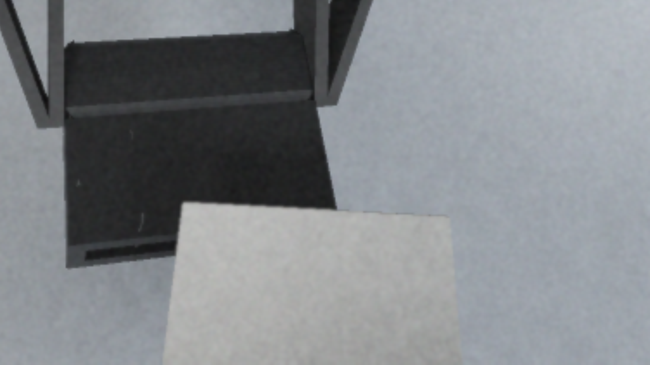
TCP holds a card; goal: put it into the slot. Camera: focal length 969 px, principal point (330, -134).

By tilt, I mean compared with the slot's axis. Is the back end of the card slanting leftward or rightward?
It slants leftward.

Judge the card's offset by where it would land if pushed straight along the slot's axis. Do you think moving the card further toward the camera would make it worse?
Yes

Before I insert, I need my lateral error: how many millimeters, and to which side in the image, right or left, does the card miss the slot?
11 mm, right

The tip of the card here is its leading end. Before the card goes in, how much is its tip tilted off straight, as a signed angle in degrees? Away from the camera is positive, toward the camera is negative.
+8°

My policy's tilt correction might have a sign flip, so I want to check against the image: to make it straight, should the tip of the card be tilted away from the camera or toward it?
The tip should be tilted toward the camera.

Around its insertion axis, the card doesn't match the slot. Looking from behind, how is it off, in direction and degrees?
Counter-clockwise by 7°

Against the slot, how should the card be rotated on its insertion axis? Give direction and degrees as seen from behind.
Clockwise 7°

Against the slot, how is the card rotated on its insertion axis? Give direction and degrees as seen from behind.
Anticlockwise 7°
